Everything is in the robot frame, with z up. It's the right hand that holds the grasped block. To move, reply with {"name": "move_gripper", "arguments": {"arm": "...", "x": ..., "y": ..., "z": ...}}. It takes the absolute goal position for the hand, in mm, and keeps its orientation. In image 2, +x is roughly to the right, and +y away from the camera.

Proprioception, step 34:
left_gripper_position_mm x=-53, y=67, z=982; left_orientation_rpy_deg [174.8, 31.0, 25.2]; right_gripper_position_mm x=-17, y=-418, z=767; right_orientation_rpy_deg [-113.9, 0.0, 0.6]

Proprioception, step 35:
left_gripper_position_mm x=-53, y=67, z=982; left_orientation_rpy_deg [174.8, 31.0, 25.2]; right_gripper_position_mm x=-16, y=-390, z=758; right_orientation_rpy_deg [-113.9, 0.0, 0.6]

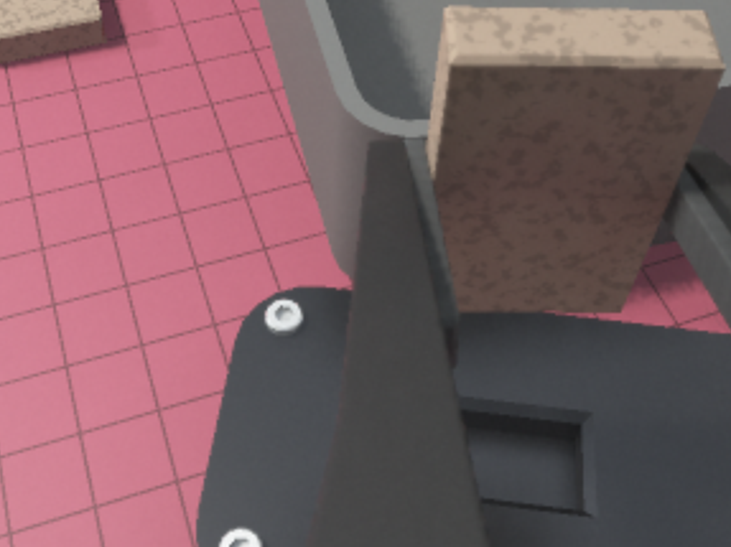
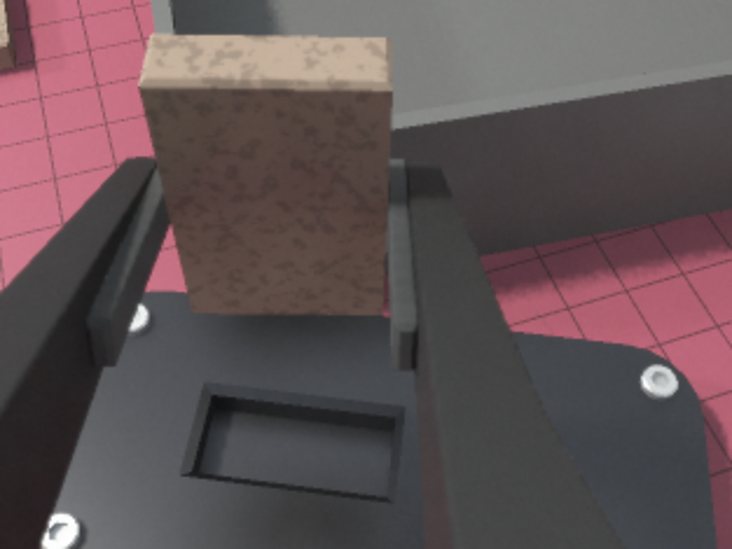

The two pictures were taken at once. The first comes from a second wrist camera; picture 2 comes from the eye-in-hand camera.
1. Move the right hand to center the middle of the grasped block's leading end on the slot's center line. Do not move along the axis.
{"name": "move_gripper", "arguments": {"arm": "right", "x": -16, "y": -394, "z": 758}}

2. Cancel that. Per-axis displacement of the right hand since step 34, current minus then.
x=1, y=28, z=-9

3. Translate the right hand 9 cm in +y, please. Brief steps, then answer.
Now at x=-16, y=-390, z=758
Move by x=0, y=90, z=0
x: -16 + 0 = -16
y: -390 + 90 = -300
z: 758 + 0 = 758
Answer: {"name": "move_gripper", "arguments": {"arm": "right", "x": -16, "y": -300, "z": 758}}

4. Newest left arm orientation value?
[174.8, 31.0, 25.2]
